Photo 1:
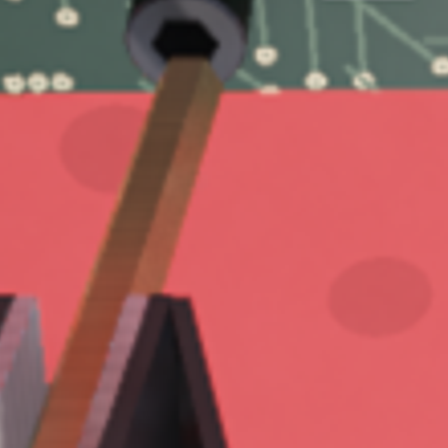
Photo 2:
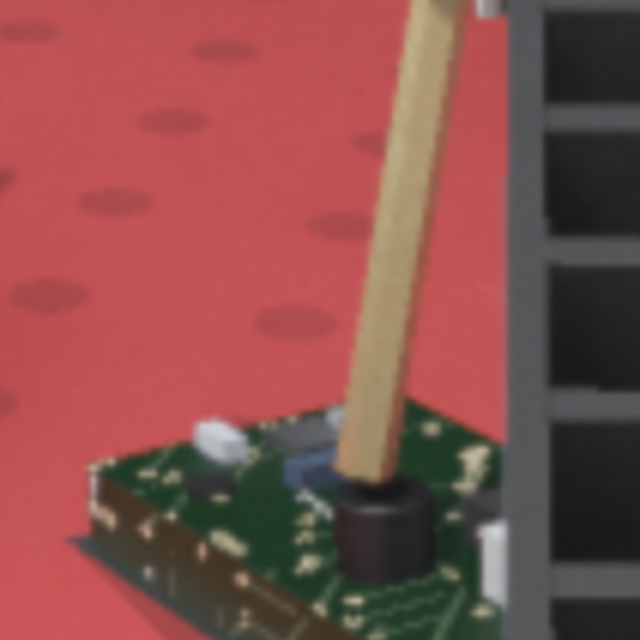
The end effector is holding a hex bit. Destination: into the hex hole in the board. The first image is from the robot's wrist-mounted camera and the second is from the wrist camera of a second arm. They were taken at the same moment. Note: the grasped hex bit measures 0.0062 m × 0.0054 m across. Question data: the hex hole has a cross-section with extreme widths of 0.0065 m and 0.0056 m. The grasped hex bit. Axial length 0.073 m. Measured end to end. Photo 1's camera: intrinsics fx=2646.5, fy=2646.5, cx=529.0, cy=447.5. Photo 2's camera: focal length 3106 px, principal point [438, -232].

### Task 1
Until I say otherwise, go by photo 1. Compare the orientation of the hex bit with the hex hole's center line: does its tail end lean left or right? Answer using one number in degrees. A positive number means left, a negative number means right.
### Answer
4
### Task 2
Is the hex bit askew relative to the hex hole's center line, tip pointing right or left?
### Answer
Right
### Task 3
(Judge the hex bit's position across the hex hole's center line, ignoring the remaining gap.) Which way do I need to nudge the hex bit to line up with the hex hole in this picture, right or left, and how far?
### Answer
Left, 1.1 mm
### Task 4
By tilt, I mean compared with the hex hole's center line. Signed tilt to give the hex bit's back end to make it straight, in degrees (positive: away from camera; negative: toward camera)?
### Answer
+13°
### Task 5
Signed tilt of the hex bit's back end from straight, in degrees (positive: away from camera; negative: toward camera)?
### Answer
-13°
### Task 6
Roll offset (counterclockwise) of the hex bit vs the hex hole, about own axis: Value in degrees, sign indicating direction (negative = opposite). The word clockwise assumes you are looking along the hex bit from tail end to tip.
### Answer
0
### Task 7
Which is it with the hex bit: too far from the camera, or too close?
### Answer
Too far from the camera, 2.5 mm.
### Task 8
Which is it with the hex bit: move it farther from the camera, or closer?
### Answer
Move it closer to the camera, 2.5 mm.
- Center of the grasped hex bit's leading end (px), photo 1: [190, 85]
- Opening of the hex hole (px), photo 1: [185, 44]
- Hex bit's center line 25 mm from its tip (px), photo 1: [151, 206]
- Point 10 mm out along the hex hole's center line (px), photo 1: [174, 112]
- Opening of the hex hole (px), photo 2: [382, 490]
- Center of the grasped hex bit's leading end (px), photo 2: [363, 475]
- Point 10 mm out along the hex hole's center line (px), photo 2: [379, 401]
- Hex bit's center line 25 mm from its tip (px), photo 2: [401, 244]
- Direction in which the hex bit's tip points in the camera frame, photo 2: [-0.16, 0.99, -0.01]
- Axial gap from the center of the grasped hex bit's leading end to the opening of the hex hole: 2.4 mm
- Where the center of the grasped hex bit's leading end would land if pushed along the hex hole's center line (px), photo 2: [363, 497]
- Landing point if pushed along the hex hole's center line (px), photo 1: [193, 68]
